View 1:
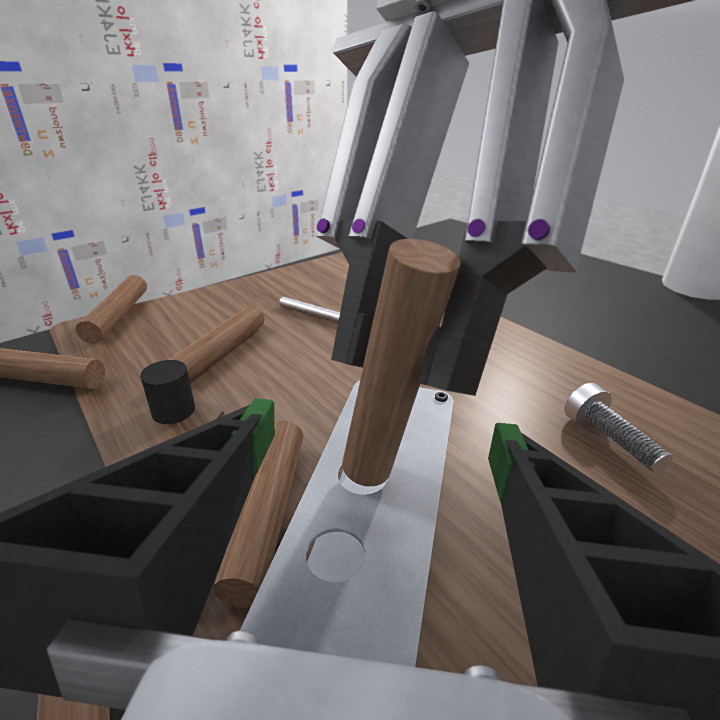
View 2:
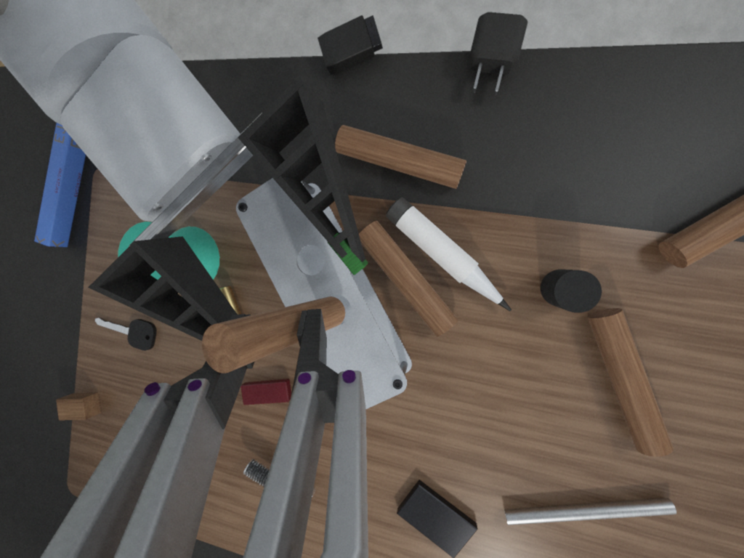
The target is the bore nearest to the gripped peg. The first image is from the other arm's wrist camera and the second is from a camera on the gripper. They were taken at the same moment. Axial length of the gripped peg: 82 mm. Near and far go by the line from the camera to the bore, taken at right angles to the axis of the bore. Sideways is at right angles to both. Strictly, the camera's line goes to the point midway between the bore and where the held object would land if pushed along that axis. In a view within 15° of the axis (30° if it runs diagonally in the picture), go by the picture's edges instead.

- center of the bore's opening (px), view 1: (362, 474)
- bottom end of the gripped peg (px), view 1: (366, 465)
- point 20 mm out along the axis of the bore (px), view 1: (364, 433)
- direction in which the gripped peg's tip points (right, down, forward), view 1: [-0.15, 0.77, 0.62]
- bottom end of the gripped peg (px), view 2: (331, 311)
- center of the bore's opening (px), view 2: (336, 309)
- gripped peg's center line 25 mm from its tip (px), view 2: (308, 319)
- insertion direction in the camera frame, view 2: [0.20, -0.05, 0.98]
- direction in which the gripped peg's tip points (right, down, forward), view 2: [0.38, -0.07, 0.92]
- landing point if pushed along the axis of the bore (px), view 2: (334, 310)
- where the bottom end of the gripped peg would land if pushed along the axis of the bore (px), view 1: (366, 476)

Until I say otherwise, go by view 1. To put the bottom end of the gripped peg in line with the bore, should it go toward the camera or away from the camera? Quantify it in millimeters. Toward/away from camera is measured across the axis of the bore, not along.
1 mm away

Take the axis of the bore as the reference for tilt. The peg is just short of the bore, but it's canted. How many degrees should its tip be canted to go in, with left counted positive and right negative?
-9°

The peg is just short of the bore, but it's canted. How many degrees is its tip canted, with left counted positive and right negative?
+9°

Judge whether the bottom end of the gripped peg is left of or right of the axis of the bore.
right

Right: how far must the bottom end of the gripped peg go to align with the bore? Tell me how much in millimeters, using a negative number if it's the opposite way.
-1

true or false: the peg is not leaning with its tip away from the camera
false
